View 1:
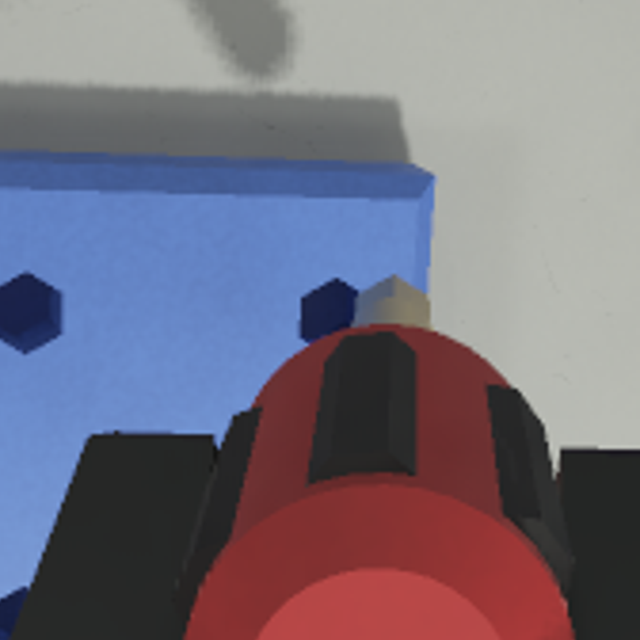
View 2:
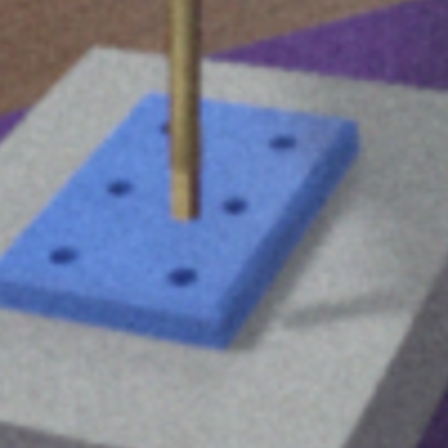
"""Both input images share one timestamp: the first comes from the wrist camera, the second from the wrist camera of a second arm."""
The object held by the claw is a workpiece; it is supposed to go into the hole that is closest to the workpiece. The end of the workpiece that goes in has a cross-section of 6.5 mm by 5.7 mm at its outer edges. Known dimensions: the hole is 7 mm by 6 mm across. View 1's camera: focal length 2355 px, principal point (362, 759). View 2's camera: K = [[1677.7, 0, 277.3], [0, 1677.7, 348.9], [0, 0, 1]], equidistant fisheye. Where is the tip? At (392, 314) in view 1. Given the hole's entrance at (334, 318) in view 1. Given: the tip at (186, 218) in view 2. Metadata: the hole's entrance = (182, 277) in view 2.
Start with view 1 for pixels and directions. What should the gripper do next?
Tilt the workpiece's rear end 15° to the right, pivoting on its tip. Shift the workpiece 1 mm to the left and 3 mm toward the bottom of the picture. Then slide it straight in.
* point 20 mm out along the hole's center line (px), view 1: (395, 366)
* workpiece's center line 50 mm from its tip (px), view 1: (386, 481)
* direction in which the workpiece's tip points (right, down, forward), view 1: [0.02, -0.37, 0.93]
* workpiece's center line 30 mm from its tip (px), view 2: (184, 65)
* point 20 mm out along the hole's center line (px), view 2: (171, 192)
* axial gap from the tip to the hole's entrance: 15 mm
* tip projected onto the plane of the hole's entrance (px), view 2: (195, 282)
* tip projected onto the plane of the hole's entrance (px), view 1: (346, 281)
